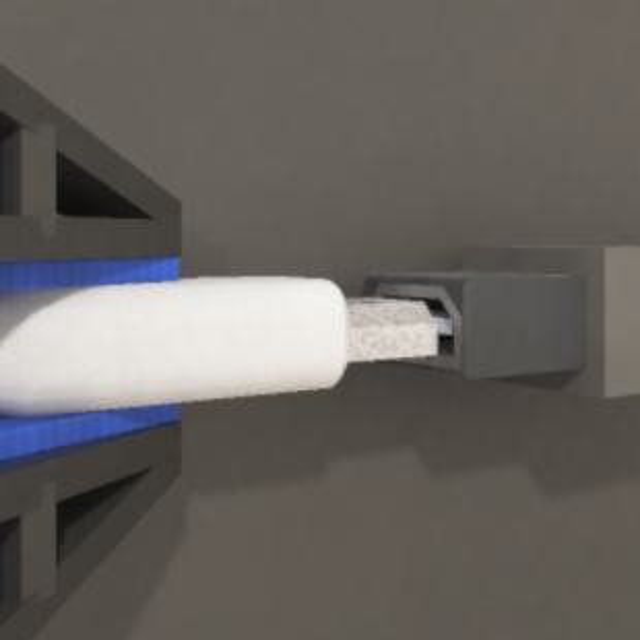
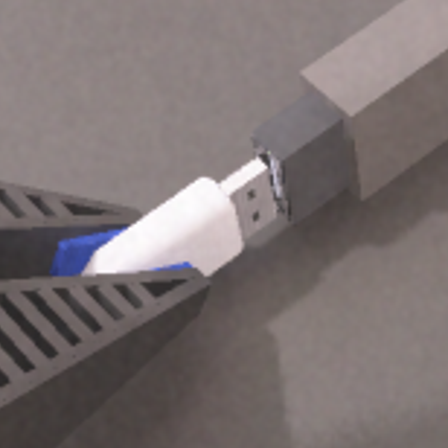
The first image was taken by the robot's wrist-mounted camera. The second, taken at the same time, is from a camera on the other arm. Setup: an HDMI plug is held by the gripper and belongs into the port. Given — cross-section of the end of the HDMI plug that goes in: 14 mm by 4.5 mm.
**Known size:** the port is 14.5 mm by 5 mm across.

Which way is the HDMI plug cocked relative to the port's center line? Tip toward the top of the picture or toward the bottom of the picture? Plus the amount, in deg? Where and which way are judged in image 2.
0°
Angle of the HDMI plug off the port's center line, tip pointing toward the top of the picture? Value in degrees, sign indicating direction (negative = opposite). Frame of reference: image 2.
0
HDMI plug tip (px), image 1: [396, 324]
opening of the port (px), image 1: [410, 323]
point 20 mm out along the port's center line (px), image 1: [191, 336]
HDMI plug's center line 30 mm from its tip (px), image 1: [33, 345]
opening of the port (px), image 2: [271, 180]
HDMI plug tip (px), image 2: [264, 184]
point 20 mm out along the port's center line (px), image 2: [180, 244]
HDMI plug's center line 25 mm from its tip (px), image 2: [149, 266]
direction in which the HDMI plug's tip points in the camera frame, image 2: [0.76, -0.53, 0.37]
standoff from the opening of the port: 1 mm
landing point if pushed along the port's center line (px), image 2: [271, 179]
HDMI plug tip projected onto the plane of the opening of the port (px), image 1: [410, 323]
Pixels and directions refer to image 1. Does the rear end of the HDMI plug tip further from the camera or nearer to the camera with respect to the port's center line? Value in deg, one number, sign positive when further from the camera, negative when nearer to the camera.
0
